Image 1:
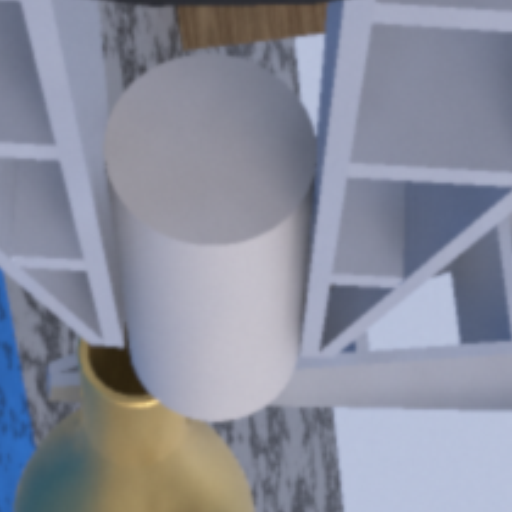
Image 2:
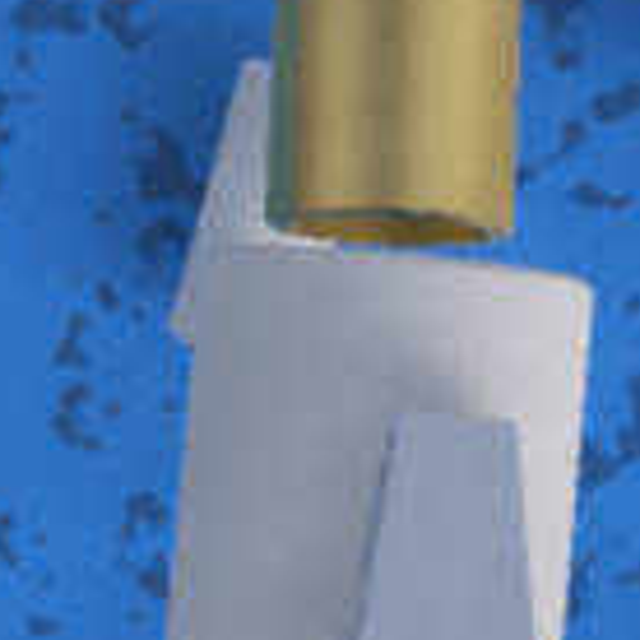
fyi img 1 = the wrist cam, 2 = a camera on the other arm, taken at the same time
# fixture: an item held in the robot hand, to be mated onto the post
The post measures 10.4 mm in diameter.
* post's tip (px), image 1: (134, 352)
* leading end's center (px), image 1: (214, 344)
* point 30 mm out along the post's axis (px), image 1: (133, 186)
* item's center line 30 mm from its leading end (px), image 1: (211, 153)
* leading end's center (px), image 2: (398, 266)
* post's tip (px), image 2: (388, 231)
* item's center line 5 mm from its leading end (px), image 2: (387, 393)
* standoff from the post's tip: 2.3 mm
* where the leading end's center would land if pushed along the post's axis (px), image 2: (401, 207)
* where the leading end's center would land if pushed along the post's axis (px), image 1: (213, 354)
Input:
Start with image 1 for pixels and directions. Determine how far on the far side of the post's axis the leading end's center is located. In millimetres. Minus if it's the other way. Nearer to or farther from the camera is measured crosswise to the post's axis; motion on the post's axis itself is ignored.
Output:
0.4
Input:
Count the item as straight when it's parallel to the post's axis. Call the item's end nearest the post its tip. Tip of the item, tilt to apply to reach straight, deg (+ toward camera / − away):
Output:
-2.8°
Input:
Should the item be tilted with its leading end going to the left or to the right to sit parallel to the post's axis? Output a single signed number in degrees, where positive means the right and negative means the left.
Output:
-3.3
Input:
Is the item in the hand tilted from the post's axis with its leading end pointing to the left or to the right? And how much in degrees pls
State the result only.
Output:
right, 3.3°
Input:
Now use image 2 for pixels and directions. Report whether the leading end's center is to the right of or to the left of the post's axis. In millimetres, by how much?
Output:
right, 0.5 mm
